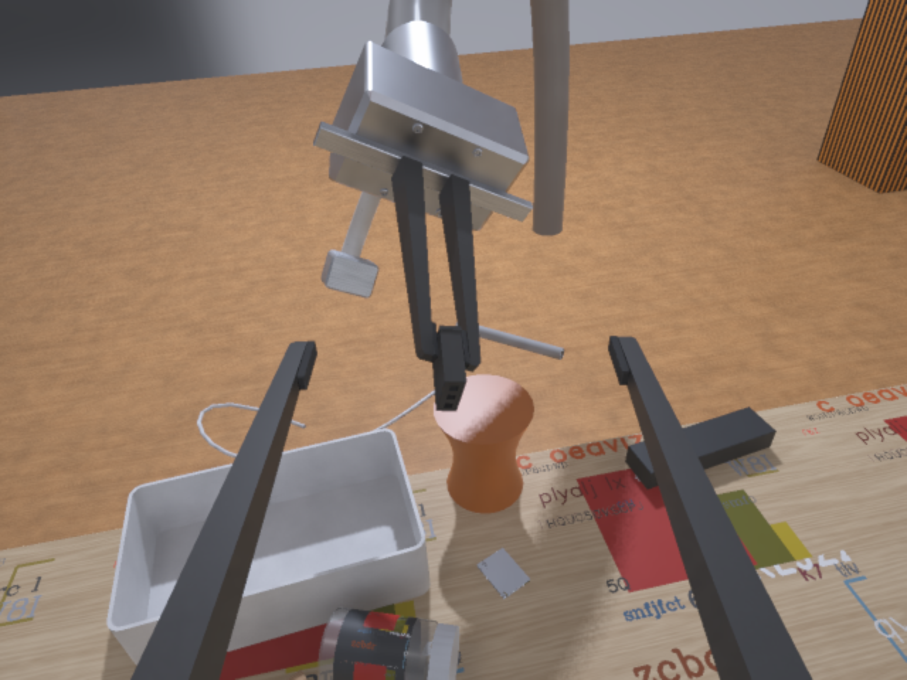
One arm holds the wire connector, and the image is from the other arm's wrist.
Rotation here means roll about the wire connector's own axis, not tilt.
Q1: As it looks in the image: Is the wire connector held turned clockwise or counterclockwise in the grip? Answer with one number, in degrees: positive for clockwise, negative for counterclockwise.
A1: -17
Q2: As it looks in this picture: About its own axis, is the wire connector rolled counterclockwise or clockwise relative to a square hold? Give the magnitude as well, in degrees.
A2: 17° counterclockwise
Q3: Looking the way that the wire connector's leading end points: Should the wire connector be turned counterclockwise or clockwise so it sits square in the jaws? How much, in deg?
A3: 17° counterclockwise
